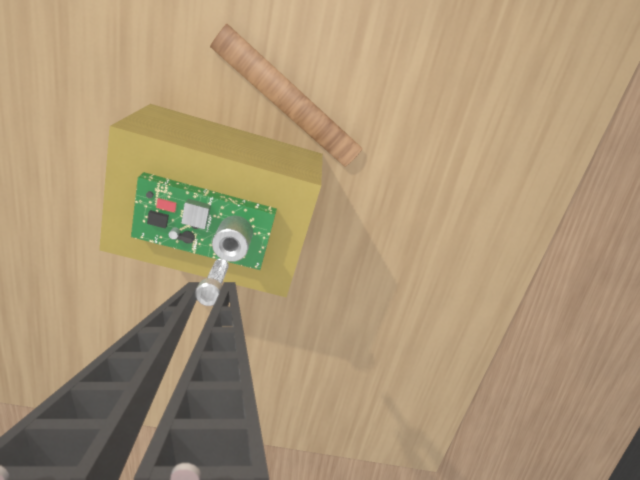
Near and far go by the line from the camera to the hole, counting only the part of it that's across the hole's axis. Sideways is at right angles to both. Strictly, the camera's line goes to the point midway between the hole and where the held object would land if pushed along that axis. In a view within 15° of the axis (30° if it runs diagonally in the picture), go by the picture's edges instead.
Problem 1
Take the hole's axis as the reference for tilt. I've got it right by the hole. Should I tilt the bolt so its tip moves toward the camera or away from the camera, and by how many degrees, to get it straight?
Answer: Tip toward the camera, 4°

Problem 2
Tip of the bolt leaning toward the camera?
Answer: No
